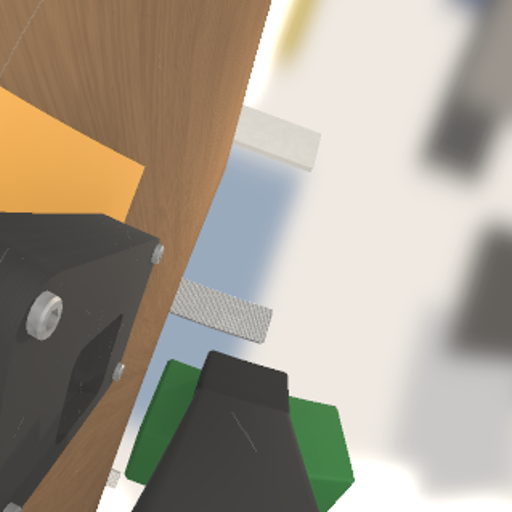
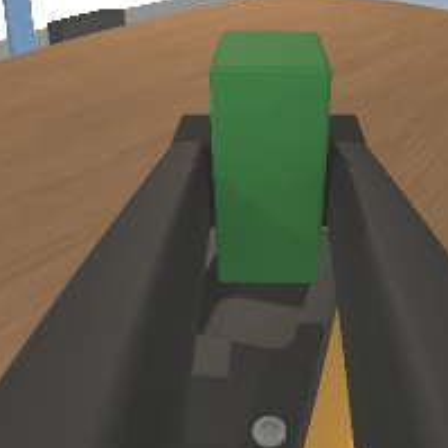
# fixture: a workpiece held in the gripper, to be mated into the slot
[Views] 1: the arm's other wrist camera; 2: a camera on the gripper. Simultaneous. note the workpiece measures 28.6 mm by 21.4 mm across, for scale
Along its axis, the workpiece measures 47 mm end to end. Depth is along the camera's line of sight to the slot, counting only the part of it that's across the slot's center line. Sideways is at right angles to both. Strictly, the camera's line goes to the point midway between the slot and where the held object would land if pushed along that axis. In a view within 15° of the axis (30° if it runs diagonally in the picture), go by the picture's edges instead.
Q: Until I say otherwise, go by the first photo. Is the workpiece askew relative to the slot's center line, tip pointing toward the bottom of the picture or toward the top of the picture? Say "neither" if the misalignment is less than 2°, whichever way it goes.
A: neither
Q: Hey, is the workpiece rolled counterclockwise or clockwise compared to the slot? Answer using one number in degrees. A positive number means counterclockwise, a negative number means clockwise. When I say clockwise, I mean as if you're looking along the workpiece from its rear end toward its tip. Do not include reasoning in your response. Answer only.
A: 14
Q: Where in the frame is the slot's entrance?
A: [91, 375]
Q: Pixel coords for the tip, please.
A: [146, 416]
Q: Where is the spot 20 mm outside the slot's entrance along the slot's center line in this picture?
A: [169, 408]
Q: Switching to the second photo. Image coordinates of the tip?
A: [267, 246]
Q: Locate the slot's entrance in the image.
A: [250, 292]
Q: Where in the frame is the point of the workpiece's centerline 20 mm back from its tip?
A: [268, 170]
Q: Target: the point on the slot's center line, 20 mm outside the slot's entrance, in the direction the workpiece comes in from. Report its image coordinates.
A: [249, 226]
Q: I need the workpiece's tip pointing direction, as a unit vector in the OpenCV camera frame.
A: [-0.01, 0.88, 0.47]
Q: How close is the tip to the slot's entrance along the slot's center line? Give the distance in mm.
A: 15.5 mm
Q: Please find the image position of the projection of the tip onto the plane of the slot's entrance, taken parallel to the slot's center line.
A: [268, 296]
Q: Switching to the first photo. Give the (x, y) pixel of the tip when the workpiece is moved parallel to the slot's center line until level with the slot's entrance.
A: [86, 390]
